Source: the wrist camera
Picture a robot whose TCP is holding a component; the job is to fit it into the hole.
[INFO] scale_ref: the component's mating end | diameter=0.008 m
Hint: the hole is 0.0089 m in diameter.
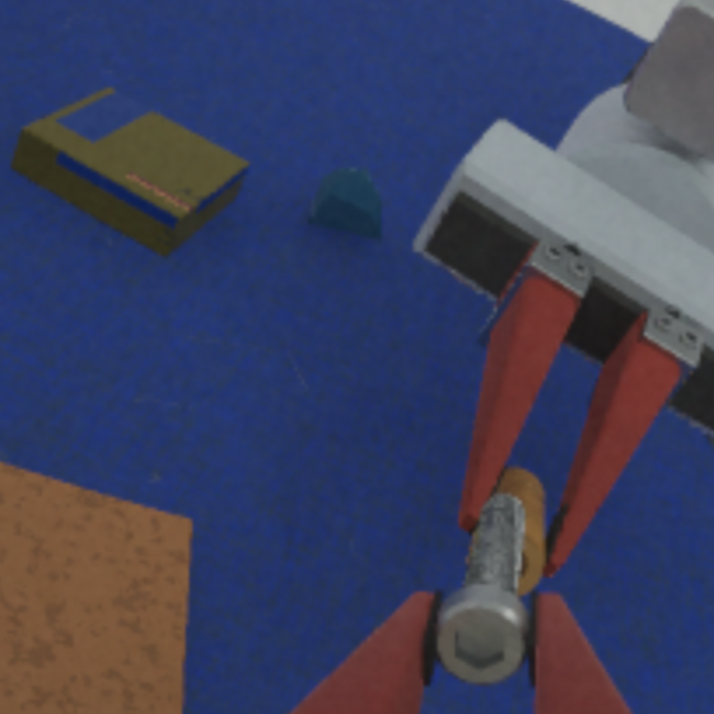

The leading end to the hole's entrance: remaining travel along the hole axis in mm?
23.9 mm

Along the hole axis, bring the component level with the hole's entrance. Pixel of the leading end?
(508, 476)

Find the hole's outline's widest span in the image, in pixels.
44 px

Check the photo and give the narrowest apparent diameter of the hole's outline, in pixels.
40 px

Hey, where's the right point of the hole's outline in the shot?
(527, 566)

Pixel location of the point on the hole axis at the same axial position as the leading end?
(500, 611)

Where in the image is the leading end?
(503, 514)

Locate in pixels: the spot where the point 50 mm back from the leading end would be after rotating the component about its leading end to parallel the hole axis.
(487, 631)

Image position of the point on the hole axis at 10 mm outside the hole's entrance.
(503, 582)

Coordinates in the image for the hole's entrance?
(505, 564)

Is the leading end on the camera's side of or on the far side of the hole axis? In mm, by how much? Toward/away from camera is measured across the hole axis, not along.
camera's side, 18.5 mm

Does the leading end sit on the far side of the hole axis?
no

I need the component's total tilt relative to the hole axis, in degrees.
1°
